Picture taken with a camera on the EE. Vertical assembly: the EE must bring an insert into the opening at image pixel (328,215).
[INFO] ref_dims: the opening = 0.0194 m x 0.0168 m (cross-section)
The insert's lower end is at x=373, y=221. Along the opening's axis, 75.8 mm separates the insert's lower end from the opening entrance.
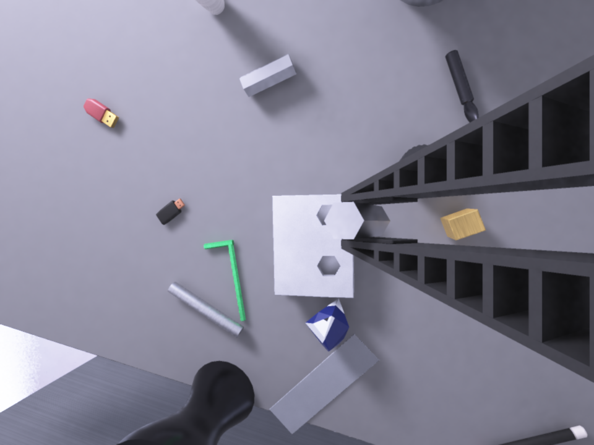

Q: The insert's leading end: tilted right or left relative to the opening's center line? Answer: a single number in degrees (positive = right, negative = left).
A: 18

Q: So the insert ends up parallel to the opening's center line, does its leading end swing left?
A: yes

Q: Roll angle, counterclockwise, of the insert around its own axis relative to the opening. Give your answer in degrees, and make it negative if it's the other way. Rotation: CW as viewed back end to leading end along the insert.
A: 0
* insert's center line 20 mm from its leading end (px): x=361, y=220
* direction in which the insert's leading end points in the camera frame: [0.49, 0.00, 0.87]
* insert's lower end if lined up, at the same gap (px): x=314, y=220
